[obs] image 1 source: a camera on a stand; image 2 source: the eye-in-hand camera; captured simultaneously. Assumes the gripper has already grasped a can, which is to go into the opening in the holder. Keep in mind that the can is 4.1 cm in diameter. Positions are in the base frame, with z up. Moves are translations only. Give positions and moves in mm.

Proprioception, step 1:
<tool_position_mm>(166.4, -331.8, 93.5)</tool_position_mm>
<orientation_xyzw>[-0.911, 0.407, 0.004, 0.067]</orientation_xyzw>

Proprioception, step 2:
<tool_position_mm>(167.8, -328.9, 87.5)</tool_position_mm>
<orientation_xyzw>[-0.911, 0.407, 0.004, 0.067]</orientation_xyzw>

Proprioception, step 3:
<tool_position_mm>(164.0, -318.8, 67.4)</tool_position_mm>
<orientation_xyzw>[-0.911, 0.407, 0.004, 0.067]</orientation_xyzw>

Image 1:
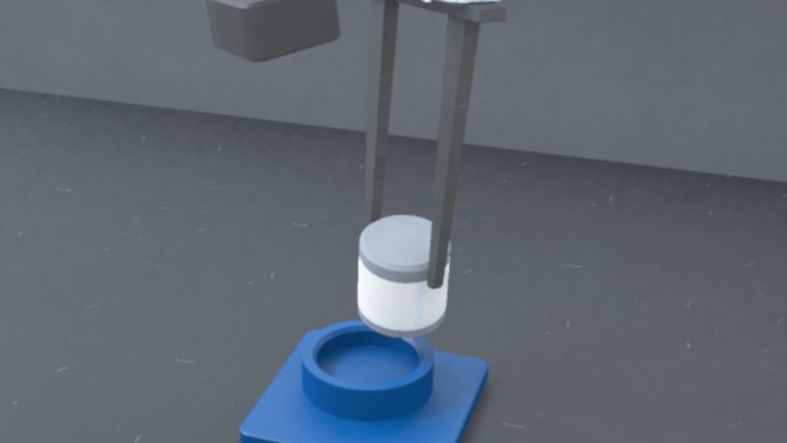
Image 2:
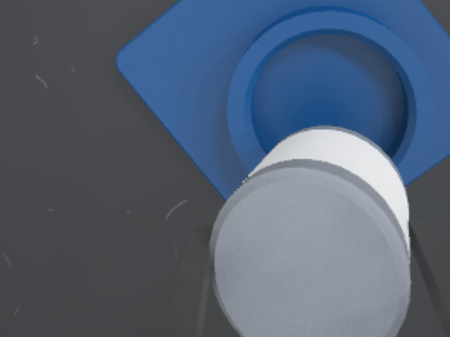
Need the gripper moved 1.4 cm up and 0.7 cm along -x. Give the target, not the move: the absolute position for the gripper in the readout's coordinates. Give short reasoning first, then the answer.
Now at (164.0, -318.8, 67.4)
Move by (-7.0, 0.0, 14.0)
x: 164.0 - 7.0 = 157.0
y: -318.8 + 0.0 = -318.8
z: 67.4 + 14.0 = 81.4
Answer: (157.0, -318.8, 81.4)
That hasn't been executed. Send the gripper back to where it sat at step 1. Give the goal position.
(166.4, -331.8, 93.5)
